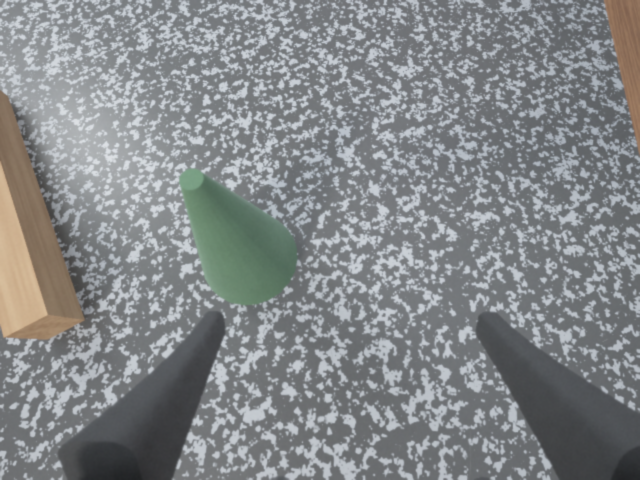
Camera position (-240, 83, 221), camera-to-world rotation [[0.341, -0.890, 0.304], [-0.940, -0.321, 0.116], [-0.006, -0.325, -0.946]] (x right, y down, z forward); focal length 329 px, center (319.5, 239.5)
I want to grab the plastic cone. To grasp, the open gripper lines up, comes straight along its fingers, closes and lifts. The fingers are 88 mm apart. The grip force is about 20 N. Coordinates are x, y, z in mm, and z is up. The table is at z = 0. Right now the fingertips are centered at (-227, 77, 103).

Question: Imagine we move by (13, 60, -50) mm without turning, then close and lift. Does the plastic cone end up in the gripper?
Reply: No
